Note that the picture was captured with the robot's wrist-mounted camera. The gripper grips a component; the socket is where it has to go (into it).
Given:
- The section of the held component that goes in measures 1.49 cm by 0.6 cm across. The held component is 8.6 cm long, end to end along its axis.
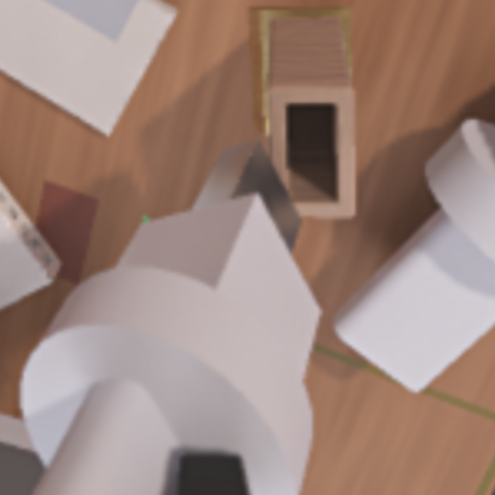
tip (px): (263, 183)
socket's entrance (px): (311, 154)
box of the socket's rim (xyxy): [284, 103, 339, 204]
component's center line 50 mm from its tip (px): (155, 440)
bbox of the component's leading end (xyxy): [226, 138, 301, 226]
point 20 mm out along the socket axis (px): (316, 225)
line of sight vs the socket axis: 27°
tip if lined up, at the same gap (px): (312, 158)
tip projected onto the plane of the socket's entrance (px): (263, 180)
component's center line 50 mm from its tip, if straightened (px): (252, 426)

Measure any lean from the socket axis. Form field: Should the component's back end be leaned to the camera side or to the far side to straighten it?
The back end should be leaned 5° to the camera side.

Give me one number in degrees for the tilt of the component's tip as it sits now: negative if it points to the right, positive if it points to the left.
-12°

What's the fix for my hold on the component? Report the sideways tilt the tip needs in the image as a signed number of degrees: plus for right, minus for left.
-12°

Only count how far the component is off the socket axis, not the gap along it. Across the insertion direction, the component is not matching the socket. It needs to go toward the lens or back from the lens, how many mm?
Toward the lens, 4.5 mm.

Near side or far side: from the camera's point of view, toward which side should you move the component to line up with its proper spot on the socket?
Near side

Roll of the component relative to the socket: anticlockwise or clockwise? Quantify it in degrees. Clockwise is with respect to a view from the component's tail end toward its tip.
anticlockwise, 24°

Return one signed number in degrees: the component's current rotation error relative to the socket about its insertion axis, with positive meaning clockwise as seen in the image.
-24
